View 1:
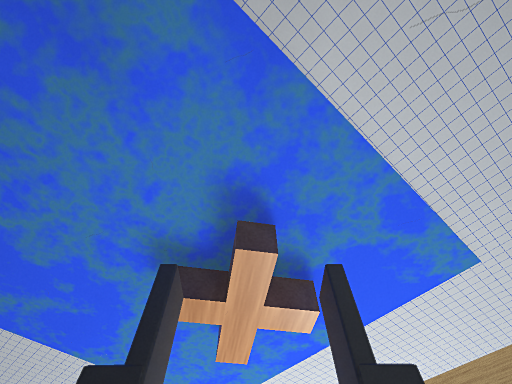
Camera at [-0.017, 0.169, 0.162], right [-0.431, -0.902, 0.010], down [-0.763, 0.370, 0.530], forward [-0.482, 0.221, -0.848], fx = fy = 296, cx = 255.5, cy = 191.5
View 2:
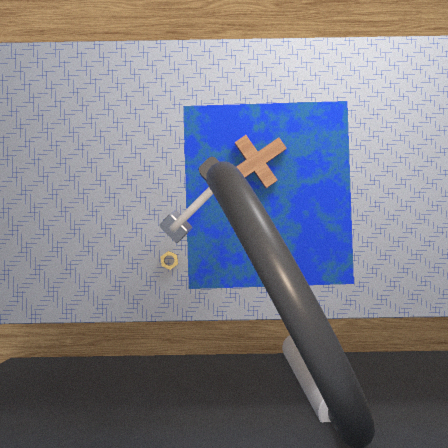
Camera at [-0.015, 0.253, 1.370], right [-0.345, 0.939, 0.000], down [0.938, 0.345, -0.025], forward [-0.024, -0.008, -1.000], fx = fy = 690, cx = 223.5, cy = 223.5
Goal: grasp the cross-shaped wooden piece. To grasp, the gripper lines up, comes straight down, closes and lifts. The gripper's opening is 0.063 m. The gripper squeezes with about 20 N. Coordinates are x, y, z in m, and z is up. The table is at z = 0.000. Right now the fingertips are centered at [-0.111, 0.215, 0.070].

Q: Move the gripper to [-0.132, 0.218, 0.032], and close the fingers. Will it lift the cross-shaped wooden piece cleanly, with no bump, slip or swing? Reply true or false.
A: false

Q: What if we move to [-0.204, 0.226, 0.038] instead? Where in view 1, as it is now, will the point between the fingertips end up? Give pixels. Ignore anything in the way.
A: [296, 332]

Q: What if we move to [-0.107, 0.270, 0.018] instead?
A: [171, 238]

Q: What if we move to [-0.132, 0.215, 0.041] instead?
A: [267, 262]

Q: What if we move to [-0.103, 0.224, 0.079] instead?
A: [222, 292]

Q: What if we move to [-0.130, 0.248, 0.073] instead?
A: [208, 328]

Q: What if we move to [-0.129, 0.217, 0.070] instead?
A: [264, 305]

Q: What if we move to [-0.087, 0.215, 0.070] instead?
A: [226, 246]

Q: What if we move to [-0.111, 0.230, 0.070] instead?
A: [222, 291]
